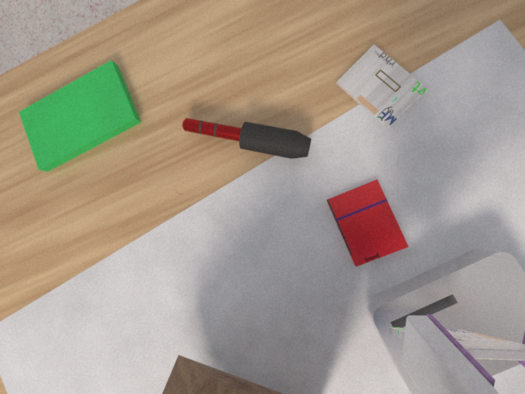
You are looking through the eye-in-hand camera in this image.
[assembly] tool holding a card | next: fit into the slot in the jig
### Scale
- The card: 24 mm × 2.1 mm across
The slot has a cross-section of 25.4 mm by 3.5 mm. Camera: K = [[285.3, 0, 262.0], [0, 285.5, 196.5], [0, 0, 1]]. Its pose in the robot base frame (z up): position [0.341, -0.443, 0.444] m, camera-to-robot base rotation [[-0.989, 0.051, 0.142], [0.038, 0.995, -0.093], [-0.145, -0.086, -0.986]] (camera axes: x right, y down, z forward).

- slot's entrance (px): (423, 312)
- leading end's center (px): (424, 331)
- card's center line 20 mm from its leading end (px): (466, 344)
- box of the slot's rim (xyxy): [390, 294, 457, 331]
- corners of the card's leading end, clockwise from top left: (388, 327), (459, 329), (460, 336), (389, 333)
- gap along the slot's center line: 14.0 mm
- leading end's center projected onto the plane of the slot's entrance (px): (409, 317)
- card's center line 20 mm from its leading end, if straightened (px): (456, 360)
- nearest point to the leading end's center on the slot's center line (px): (441, 325)
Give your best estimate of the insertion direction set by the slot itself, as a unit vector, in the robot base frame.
[0.00, 0.00, -1.00]
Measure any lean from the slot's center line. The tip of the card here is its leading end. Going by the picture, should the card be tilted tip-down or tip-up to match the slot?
tip-up
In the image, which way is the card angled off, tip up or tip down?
Tip down
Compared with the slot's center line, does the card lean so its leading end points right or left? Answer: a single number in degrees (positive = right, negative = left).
-9
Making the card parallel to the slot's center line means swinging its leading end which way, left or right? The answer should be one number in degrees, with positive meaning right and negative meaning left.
9
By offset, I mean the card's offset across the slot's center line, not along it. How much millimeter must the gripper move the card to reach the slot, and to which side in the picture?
5.2 mm to the right
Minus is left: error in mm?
-5.2 mm
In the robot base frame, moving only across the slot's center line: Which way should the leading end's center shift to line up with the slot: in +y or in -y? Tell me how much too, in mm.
1.9 mm -y
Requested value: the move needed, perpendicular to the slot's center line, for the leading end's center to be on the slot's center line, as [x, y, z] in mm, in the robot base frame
[-5.3, -1.9, 0.0]
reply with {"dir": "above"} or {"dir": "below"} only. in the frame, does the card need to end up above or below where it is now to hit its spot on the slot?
{"dir": "above"}
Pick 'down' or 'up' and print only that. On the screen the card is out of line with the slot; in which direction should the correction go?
up
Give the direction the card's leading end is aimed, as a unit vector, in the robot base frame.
[0.17, 0.20, -0.97]
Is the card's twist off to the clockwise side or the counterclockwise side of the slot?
clockwise
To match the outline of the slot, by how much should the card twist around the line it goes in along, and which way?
Anticlockwise, 28°.
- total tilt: 15 degrees
